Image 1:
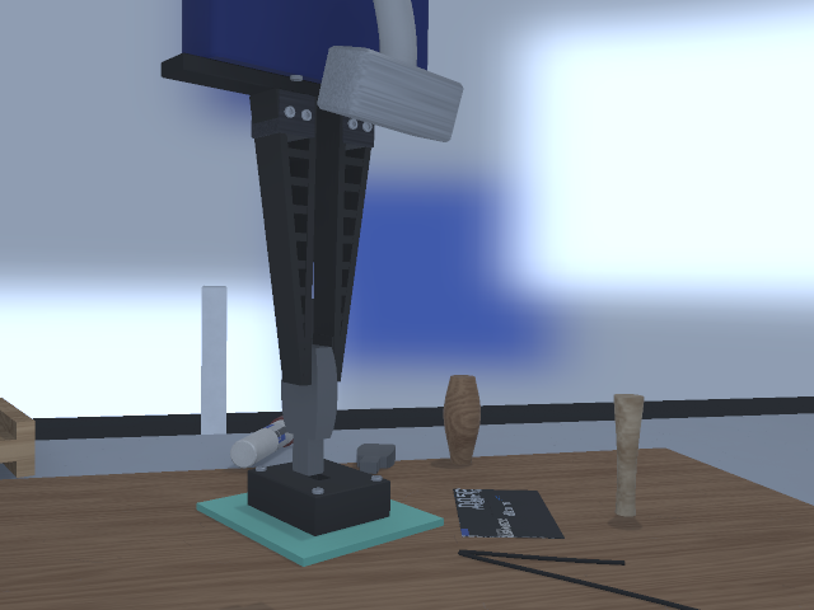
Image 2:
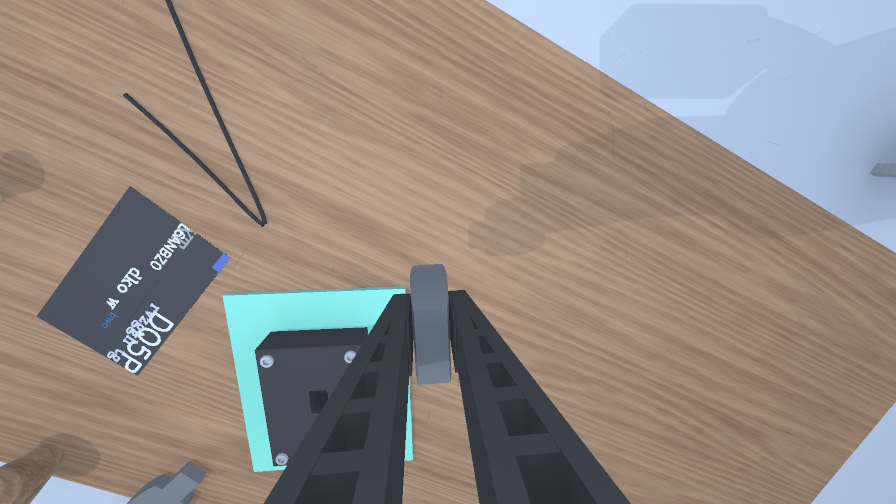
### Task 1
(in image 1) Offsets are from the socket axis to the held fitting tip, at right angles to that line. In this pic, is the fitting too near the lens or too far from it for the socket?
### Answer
Too near

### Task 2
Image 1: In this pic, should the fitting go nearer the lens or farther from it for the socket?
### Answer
Farther

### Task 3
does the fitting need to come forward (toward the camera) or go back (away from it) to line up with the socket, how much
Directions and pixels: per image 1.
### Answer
back, 90.8 mm

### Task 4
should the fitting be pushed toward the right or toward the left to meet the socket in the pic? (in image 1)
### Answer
toward the right

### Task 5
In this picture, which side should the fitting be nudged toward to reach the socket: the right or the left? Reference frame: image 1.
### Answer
It should be nudged toward the right.
